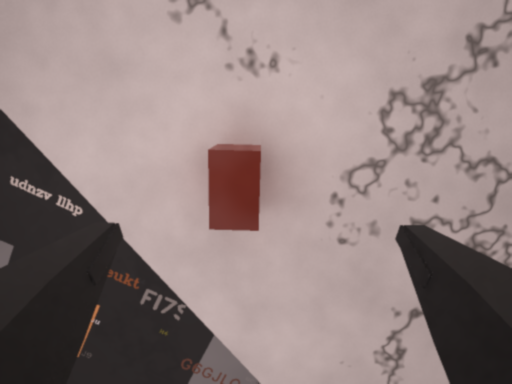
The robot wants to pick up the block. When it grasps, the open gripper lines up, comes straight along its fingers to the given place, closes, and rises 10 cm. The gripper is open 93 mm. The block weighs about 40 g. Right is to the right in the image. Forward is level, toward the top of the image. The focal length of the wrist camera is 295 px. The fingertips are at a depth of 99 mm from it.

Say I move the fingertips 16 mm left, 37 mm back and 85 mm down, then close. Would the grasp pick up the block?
No.
